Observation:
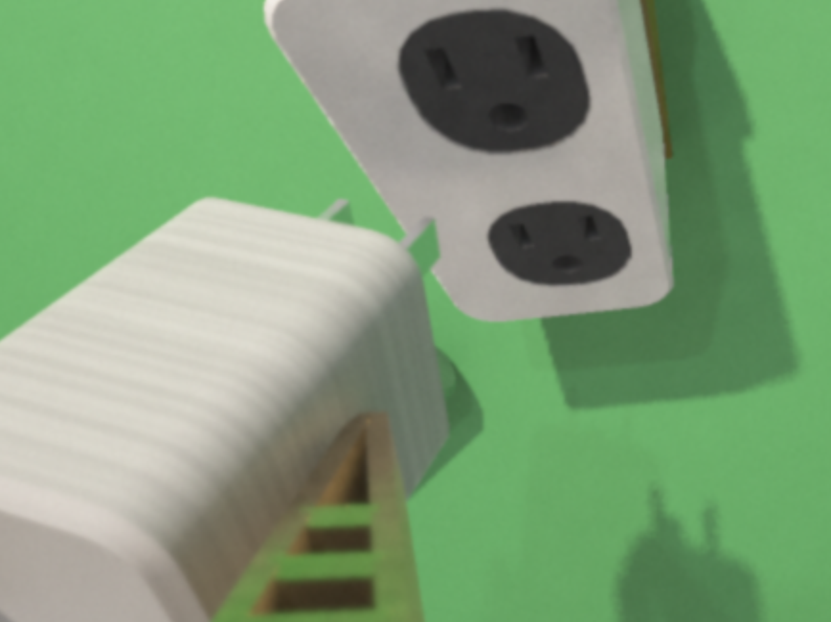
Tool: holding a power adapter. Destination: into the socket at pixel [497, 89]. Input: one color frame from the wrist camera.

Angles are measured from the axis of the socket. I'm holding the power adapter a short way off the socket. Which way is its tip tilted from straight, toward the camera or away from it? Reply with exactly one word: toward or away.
away
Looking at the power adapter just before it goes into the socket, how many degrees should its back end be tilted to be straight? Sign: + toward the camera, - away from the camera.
-16°
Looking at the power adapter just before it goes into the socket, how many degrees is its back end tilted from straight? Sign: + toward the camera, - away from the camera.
+16°
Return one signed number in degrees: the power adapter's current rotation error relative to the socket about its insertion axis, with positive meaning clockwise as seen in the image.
7
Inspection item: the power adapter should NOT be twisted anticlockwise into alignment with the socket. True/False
False
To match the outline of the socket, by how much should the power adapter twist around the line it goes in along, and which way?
Anticlockwise, 7°.
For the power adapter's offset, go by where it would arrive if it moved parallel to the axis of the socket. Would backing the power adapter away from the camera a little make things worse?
Yes
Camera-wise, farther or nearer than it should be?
Farther
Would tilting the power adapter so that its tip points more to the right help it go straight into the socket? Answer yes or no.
no
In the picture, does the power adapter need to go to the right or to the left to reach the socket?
It needs to go to the right.
